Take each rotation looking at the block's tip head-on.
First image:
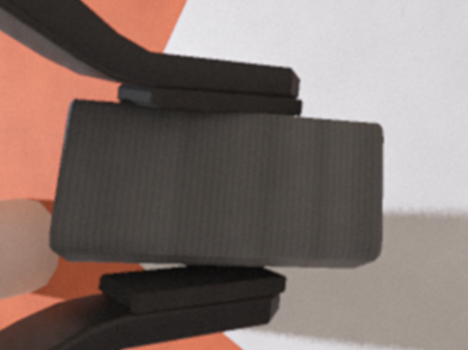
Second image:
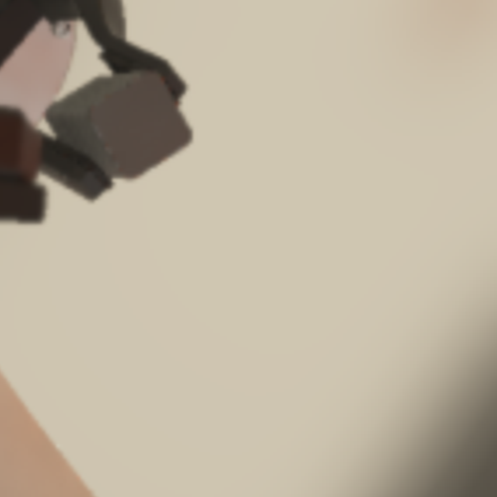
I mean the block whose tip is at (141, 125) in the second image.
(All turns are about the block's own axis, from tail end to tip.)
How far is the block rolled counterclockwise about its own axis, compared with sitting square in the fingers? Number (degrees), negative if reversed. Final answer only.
-18
